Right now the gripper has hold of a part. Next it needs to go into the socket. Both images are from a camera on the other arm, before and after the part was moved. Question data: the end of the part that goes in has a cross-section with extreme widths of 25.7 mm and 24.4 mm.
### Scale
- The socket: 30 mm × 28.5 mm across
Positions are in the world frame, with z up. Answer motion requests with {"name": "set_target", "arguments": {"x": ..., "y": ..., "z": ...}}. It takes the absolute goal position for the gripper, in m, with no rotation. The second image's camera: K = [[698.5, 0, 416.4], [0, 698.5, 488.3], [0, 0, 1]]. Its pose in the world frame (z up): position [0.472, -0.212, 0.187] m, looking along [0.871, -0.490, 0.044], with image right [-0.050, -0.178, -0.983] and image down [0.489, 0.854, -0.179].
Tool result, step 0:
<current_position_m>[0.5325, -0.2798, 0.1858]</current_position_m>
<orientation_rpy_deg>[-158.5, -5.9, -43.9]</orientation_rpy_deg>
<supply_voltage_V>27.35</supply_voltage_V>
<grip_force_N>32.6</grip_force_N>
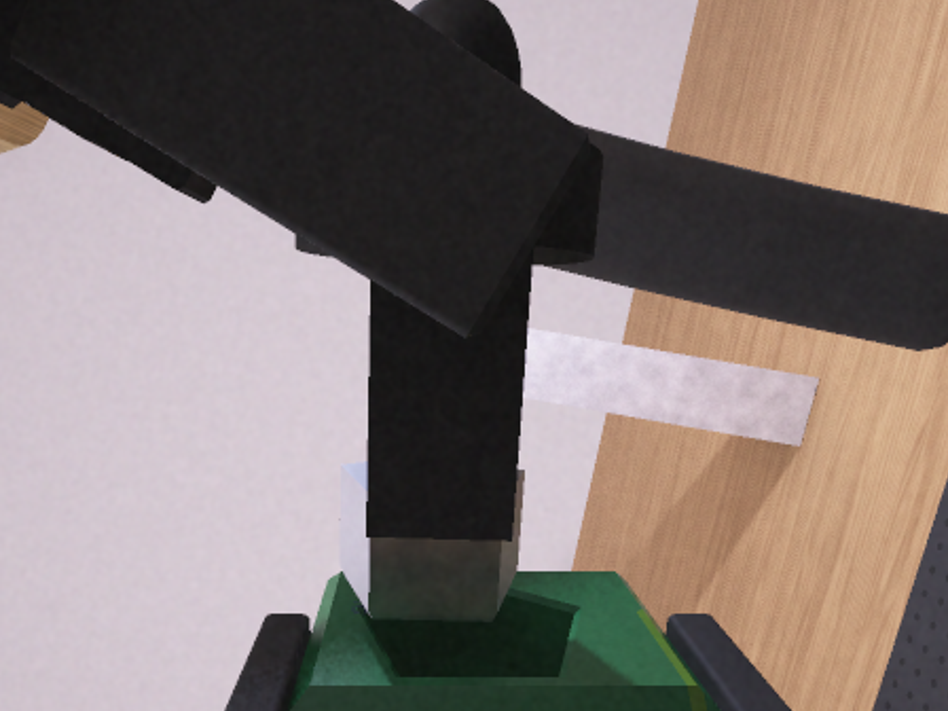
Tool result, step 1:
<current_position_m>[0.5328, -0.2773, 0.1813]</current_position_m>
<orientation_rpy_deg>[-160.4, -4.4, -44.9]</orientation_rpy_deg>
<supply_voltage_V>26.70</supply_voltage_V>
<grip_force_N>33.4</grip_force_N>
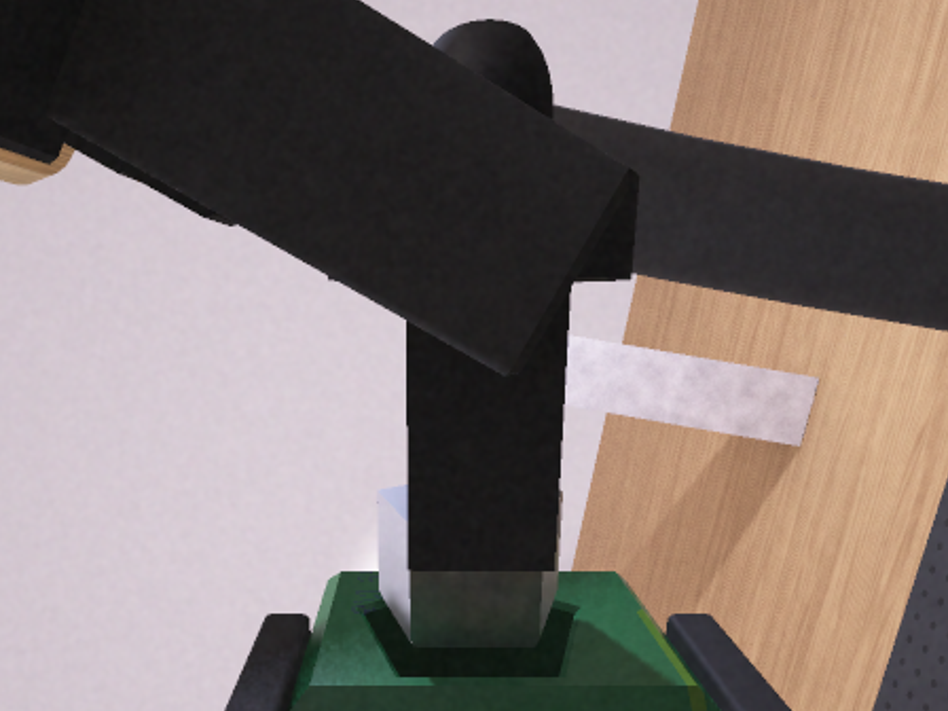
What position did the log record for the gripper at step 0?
[0.5325, -0.2798, 0.1858]
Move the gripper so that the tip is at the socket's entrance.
{"name": "set_target", "arguments": {"x": 0.5313, "y": -0.2750, "z": 0.1808}}
